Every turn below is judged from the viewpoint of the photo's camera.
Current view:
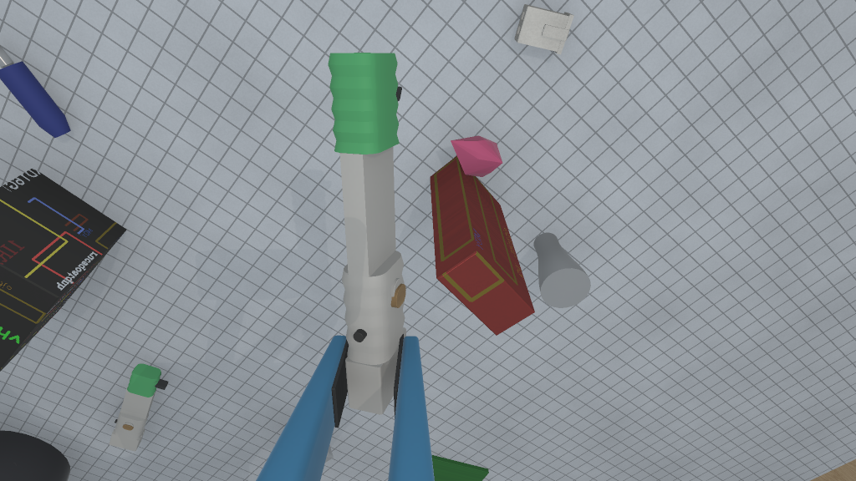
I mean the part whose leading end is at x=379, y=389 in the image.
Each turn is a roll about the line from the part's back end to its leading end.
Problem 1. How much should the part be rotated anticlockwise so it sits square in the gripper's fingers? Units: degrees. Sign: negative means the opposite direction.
17
